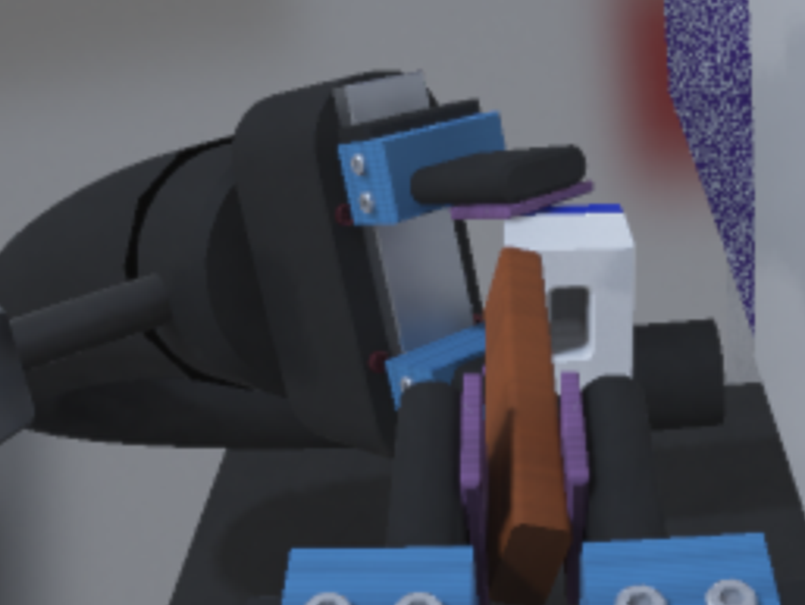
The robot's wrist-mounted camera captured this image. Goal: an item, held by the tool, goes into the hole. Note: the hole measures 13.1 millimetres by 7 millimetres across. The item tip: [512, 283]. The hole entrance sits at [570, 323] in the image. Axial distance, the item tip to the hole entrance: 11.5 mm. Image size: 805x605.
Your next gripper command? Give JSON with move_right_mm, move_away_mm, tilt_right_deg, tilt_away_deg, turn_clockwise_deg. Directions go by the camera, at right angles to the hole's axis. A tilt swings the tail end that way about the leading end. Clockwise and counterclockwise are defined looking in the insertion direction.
{"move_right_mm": 8.8, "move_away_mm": 13.4, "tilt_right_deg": 0, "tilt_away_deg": -7, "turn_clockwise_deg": -16}

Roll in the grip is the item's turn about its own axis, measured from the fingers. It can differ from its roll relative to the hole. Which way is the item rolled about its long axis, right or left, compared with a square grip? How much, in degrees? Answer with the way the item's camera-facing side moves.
Right, 16°

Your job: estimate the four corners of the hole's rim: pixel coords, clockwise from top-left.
[549, 289], [590, 288], [590, 356], [550, 358]

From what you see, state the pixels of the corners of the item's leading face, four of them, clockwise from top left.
[502, 244], [543, 253], [522, 320], [482, 312]

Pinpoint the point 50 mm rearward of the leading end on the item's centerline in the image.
[525, 497]

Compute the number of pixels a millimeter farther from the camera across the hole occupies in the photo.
5.2

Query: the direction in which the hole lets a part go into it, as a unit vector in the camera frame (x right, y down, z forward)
[-0.01, -0.39, 0.92]

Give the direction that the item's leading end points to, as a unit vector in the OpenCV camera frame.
[-0.03, -0.51, 0.86]

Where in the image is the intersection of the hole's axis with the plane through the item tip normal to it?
[574, 353]

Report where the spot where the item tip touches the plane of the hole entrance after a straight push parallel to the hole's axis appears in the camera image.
[512, 256]
